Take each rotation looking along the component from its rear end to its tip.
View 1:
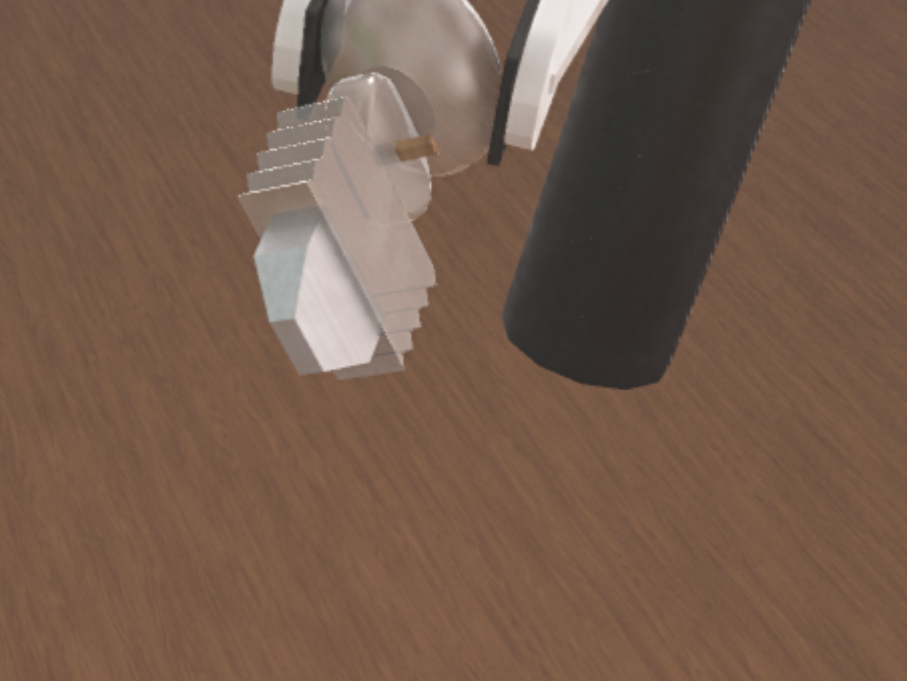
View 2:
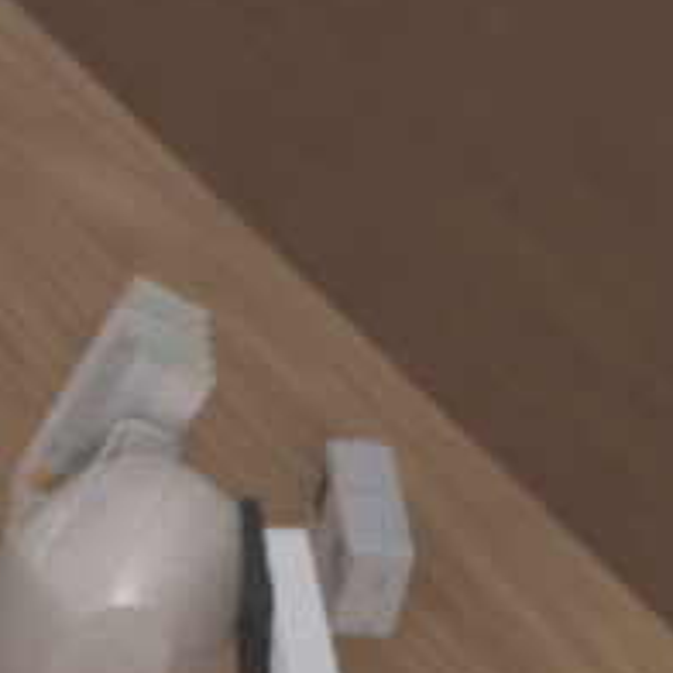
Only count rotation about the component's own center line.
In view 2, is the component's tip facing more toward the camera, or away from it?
away
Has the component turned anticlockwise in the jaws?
no
